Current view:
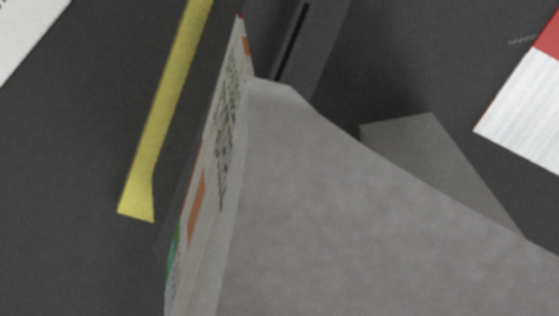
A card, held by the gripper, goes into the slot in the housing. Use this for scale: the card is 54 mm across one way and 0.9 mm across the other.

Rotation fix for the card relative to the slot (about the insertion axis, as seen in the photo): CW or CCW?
CW
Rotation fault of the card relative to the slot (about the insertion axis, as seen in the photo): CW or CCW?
CCW
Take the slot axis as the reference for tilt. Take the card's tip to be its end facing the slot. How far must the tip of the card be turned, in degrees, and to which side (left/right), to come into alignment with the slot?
2.4 degrees, left
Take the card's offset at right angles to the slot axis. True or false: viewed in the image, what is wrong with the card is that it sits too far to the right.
False
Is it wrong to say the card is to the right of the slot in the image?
Yes
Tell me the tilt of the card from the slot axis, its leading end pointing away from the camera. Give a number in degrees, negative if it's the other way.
+3.1
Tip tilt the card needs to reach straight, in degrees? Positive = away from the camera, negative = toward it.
-3.1°
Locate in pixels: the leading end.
(201, 145)
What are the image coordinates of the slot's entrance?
(257, 128)
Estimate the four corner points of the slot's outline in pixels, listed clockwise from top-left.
(302, 7), (308, 9), (217, 235), (212, 233)
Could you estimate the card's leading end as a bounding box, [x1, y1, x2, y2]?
[168, 20, 239, 256]
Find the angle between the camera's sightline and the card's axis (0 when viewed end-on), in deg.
19.8°
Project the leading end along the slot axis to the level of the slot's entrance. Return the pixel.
(198, 129)
